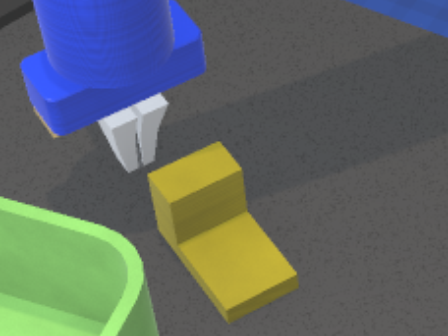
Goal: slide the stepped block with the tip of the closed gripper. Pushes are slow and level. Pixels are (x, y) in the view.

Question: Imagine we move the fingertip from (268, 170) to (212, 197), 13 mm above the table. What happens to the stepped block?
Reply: It slides, and turns counterclockwise by about 20° (seen from above).
